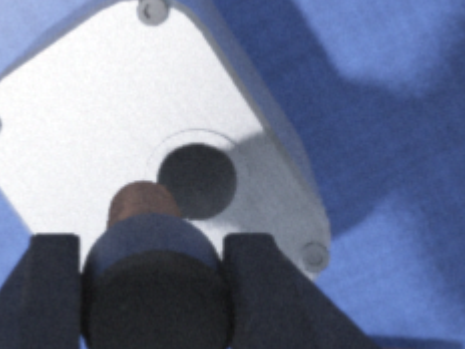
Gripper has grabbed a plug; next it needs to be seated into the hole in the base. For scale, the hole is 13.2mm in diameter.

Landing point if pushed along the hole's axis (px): (149, 177)
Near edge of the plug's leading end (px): (146, 180)
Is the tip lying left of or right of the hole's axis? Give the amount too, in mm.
7.6 mm left
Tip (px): (142, 212)
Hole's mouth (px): (196, 182)
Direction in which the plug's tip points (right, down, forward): [0.00, -0.36, 0.93]
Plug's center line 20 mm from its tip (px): (149, 261)
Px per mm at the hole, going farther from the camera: 6.0
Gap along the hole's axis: 19.8 mm
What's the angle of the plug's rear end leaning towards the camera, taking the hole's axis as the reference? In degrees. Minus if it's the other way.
-1
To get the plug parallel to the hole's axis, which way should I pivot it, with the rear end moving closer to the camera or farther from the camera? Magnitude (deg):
1 deg closer
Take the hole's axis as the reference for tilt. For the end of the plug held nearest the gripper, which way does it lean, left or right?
right
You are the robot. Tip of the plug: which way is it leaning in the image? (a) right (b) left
b
